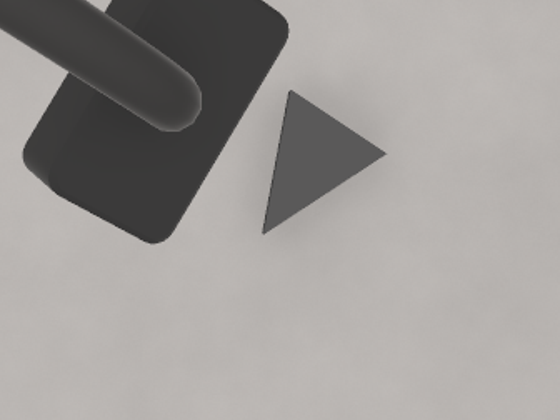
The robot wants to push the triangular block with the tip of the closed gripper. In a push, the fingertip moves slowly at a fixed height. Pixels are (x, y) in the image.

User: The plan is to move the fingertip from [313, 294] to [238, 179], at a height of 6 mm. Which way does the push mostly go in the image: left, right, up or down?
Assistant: up

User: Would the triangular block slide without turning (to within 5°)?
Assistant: No
